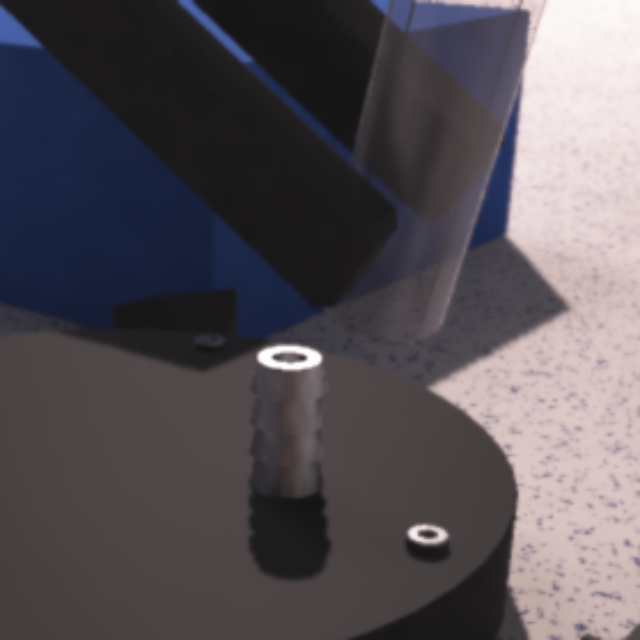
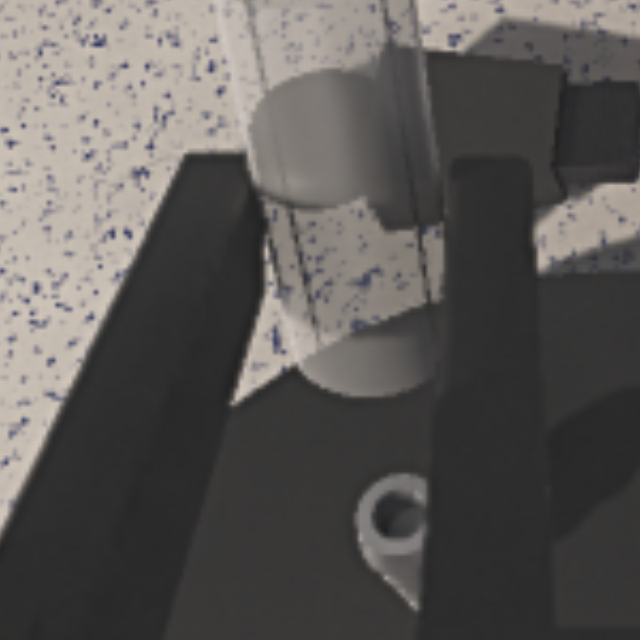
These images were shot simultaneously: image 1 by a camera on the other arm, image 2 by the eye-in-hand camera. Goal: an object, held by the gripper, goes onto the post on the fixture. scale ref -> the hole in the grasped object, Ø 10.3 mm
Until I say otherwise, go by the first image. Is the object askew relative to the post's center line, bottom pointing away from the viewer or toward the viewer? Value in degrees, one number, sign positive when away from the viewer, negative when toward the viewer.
17

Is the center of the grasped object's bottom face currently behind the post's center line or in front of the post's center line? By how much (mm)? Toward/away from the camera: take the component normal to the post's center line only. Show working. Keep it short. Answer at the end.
The first image: bottom at (380, 306), post at (289, 357)
The second image: bottom at (376, 336), post at (398, 514)
Let g be the gap along the axis, d the offset away from the first image's camera, and s the offset to the right in the first image
s ≈ 10.7 mm
In the first image it looks 6.2 mm out along the axis: 0.94 g + 0.33 d - 0.01 s = 6.2
In the second image it looks 8.8 mm across the axis (right is positive): -1.0 d + 0.09 s = 8.8
Solving: g = 9.5 mm, d = -7.8 mm
Answer: 7.8 mm in front

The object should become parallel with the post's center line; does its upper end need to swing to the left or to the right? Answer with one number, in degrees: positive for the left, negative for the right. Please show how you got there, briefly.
Bottom at (380, 306)
30 mm back along its center line: (449, 63)
If it were straight, that would be at (397, 32)
The difference has a component of 49.5 px to the right
At about 9.72 px/mm, that's 49.5 / 9.72 = 5.1 mm
Its upper end leans asin(5.1 / 30) = 10° that way, so its bottom points to the left
Answer: 10
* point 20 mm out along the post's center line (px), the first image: (294, 197)
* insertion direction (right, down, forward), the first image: [0.00, 0.89, 0.46]
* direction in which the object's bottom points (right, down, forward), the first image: [-0.15, 0.69, 0.71]
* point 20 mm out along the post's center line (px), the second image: (324, 430)
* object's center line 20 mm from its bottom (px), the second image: (344, 163)
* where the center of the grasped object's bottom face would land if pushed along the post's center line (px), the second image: (407, 380)
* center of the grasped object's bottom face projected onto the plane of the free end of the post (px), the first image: (376, 382)

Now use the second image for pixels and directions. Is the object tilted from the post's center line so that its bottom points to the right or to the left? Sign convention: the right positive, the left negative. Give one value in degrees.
-8

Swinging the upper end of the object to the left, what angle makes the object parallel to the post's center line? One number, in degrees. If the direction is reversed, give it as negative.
8
